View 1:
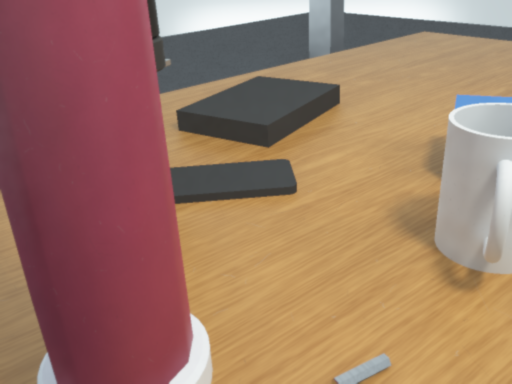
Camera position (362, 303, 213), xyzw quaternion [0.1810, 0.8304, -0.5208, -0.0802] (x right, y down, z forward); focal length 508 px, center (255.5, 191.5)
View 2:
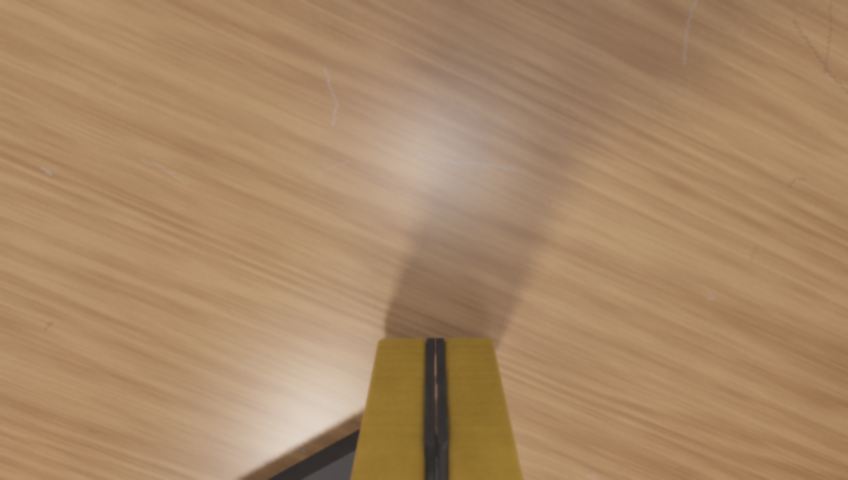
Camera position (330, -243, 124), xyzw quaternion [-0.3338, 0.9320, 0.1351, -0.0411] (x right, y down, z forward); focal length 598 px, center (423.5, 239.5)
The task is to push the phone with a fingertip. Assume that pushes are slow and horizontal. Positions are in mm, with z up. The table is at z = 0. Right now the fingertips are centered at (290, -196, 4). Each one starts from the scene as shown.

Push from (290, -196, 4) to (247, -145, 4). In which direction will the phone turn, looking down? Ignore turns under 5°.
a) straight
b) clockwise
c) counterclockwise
c

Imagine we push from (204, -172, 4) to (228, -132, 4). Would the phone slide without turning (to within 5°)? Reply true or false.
true
